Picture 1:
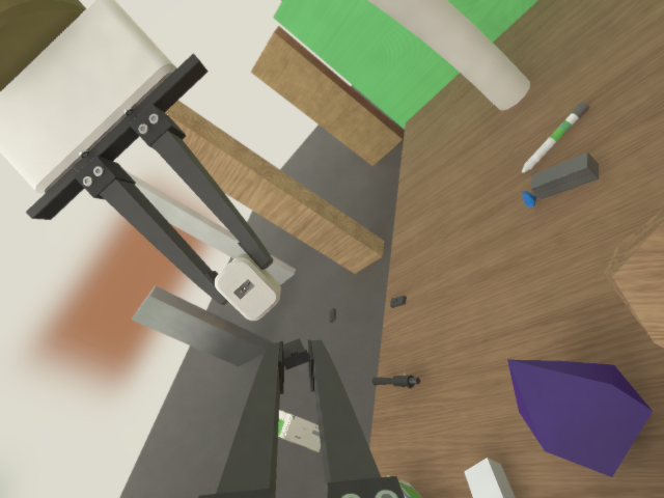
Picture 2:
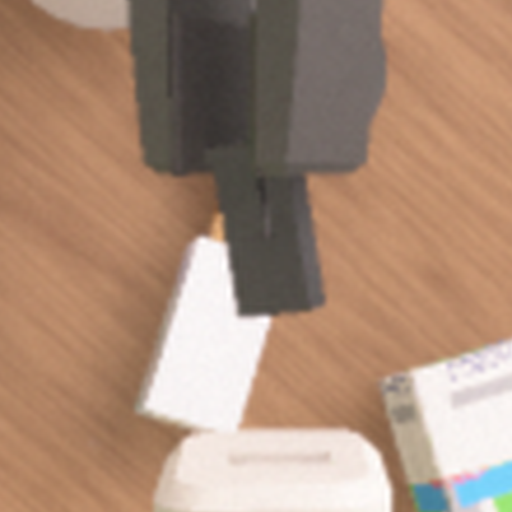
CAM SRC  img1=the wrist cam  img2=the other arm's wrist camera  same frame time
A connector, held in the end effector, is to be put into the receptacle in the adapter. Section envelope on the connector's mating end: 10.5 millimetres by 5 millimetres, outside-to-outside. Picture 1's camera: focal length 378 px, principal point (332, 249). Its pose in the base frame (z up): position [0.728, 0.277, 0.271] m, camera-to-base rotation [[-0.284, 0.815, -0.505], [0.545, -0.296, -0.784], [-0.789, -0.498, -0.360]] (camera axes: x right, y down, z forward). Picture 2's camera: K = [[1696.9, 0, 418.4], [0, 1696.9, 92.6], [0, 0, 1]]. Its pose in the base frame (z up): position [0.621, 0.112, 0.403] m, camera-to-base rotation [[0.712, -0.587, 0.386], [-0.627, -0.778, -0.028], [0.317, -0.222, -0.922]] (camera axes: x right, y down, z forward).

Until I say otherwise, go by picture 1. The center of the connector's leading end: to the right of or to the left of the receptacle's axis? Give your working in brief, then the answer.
Leading end at (291, 346), receptacle at (244, 289)
Gap along the axis ≈ 11.2 mm
Pushed straight in, it lands at (291, 338)
Its miss has a component of 57.1 px to the right
Scale that way ≈ 1.85 px/mm
Offset = 57.1 / 1.85 = 30.9 mm
Final answer: Right
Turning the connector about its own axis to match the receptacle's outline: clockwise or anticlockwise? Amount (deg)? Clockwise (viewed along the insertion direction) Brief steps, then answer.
Across its leading end, its midline runs from (281, 349) to (301, 342)
Matched to the receptacle, that would run from (284, 353) to (298, 338)
So it's rolled about 26° clockwise
Final answer: 26° anticlockwise
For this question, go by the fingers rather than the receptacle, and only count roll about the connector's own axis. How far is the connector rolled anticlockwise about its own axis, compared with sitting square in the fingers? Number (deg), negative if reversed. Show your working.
Across its leading end, its midline runs from (281, 349) to (301, 342)
Square in the fingers, that would run from (281, 347) to (301, 345)
So it's rolled about 16° anticlockwise
Final answer: 16
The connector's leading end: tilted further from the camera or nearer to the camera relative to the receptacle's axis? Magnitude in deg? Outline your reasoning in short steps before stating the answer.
Leading end at (291, 346)
20 mm back along its center line: (296, 358)
If it were straight, that would be at (291, 363)
The difference has a component of 5.2 px nearer to the camera
At about 2.01 px/mm, that's 5.2 / 2.01 = 2.6 mm
Its tail end leans asin(2.6 / 20) = 7° that way, so its leading end points further from the camera
Final answer: 7° further
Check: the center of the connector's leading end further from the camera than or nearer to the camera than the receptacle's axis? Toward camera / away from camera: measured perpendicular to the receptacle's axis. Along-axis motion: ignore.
Further
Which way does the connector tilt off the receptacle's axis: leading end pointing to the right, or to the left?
Left
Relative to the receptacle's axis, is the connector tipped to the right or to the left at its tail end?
Right
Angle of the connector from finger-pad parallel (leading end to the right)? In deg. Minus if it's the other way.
-6
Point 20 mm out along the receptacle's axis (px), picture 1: (238, 299)
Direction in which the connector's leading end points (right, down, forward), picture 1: [-0.21, -0.04, 0.98]
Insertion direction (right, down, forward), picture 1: [-0.09, -0.15, 0.98]
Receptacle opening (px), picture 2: (279, 458)
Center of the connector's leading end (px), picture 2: (281, 312)
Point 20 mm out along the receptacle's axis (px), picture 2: (279, 269)
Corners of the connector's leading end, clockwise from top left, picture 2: (237, 320), (254, 313), (326, 305), (310, 311)
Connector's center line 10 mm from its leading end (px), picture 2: (269, 235)
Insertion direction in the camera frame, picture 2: [0.00, 1.00, -0.02]
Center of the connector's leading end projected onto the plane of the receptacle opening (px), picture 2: (282, 400)
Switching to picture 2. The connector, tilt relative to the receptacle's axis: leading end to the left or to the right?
Right
